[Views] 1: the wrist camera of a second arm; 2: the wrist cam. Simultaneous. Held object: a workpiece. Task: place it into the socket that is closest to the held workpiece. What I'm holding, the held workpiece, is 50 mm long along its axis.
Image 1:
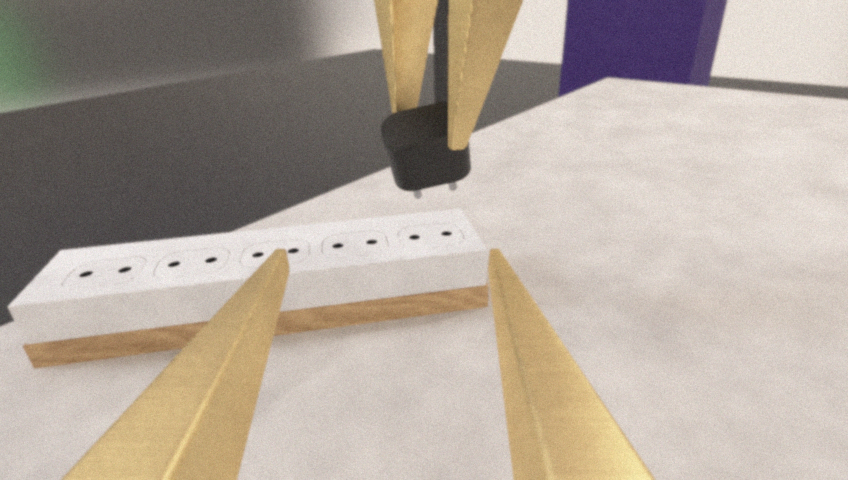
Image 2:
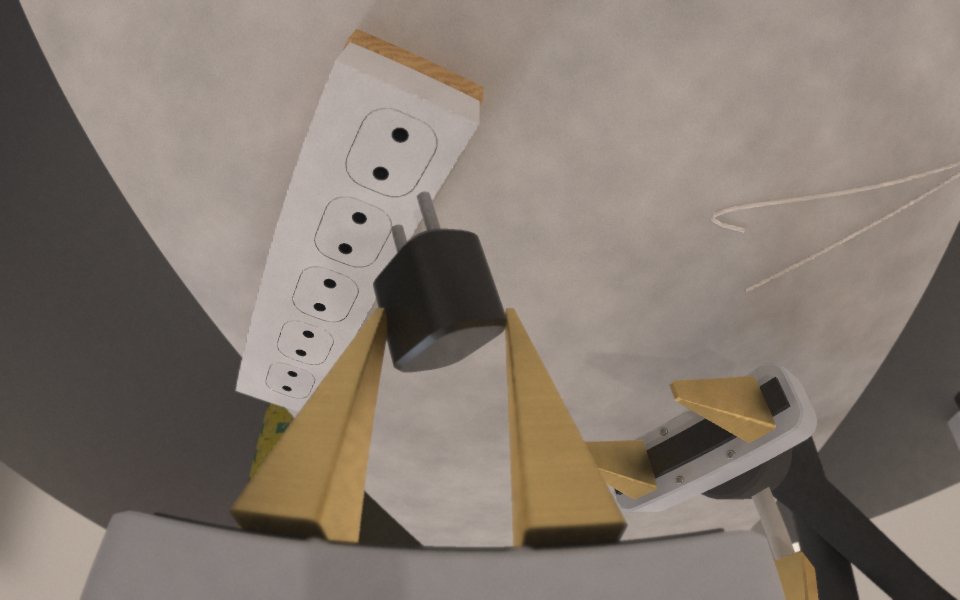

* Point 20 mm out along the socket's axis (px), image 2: (381, 182)
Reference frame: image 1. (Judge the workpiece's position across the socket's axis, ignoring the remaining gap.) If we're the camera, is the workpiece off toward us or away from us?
toward us
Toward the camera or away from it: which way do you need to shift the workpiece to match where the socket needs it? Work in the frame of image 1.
Away
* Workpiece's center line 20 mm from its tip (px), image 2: (424, 263)
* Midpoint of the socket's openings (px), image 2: (390, 154)
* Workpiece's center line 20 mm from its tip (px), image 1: (431, 167)
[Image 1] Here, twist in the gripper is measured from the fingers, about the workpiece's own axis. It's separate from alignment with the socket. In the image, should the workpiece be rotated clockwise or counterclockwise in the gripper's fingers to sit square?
counterclockwise
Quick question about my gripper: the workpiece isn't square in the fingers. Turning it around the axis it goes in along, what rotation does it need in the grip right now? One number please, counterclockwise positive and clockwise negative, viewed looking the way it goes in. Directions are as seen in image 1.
36°
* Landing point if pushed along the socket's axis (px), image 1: (436, 244)
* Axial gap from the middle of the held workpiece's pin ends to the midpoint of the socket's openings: 31.2 mm
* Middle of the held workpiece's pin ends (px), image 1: (435, 192)
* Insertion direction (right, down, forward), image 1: [0.03, 0.89, 0.46]
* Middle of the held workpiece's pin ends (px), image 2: (409, 211)
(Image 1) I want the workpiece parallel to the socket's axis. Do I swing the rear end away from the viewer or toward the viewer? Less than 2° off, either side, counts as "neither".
Away
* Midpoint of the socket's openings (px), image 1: (430, 235)
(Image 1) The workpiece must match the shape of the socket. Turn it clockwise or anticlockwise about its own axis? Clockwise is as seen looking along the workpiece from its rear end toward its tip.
Anticlockwise
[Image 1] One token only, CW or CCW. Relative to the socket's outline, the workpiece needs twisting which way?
CCW
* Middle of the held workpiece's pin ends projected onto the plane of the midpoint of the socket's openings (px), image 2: (418, 163)
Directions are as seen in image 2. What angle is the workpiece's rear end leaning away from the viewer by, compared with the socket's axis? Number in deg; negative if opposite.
18
